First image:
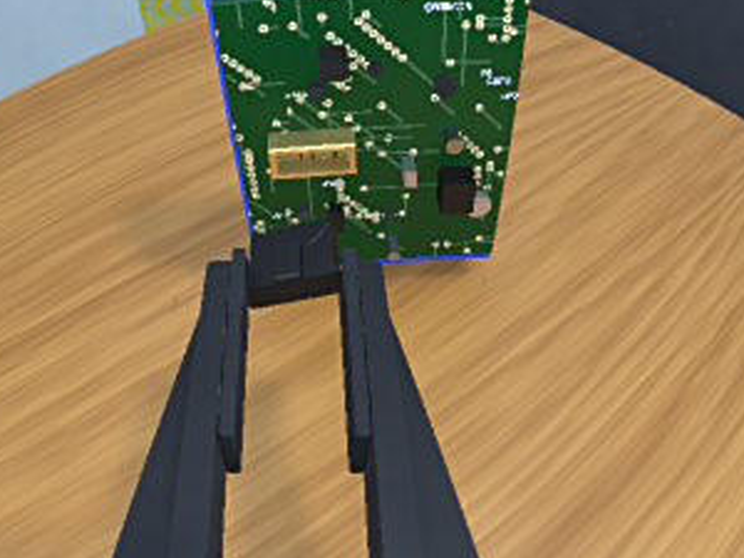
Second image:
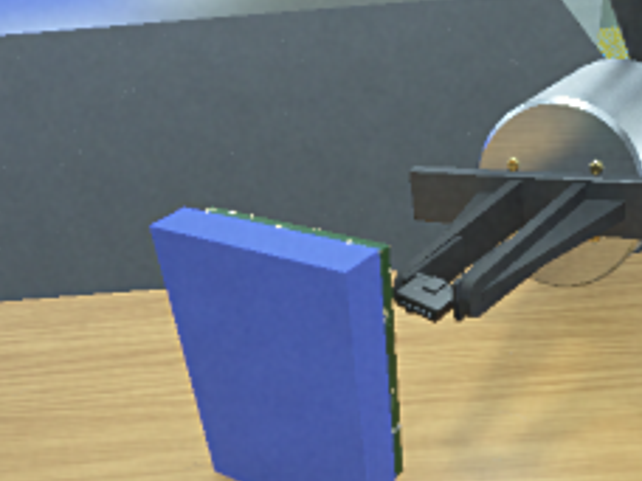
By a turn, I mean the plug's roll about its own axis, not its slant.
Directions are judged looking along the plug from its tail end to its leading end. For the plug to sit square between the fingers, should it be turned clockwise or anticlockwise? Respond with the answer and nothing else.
Clockwise

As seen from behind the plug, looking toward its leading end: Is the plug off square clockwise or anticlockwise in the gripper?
Anticlockwise

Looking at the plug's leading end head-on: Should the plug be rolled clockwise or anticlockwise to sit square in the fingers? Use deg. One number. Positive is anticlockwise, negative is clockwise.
16

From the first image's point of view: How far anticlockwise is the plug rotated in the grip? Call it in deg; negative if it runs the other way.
16
